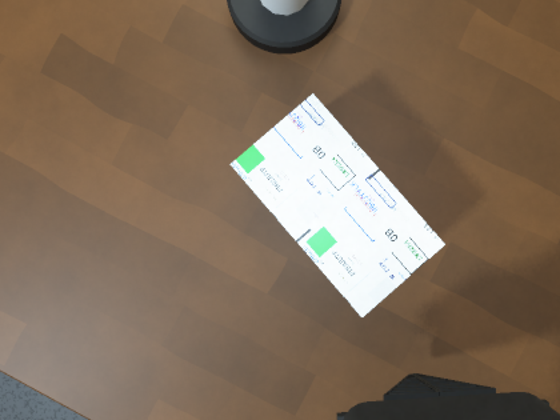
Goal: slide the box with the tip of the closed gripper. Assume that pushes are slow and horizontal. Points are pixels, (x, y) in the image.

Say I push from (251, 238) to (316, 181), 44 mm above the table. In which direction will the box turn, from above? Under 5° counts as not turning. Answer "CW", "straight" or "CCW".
CW
